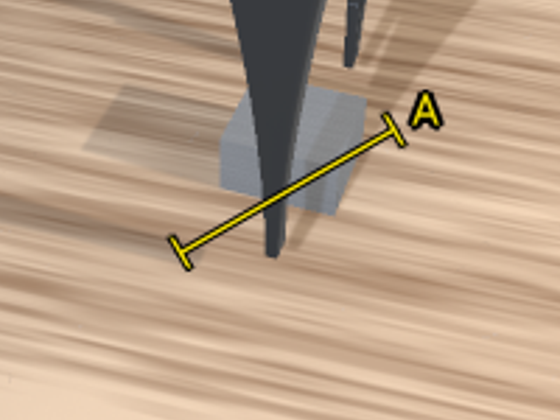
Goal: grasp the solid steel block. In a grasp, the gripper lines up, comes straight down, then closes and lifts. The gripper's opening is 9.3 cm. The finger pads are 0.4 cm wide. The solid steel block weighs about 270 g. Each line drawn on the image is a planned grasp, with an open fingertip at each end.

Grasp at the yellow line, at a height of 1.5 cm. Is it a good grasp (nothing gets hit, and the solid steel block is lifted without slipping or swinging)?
No.
